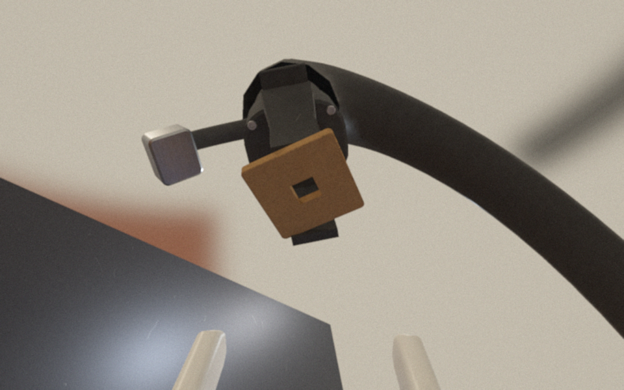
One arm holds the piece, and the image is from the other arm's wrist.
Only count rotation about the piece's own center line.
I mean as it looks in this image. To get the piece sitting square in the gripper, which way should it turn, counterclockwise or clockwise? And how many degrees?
15° clockwise
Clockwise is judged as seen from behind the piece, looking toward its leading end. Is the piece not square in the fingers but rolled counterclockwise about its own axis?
no
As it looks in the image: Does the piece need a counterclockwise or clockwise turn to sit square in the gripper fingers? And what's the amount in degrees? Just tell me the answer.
15° clockwise
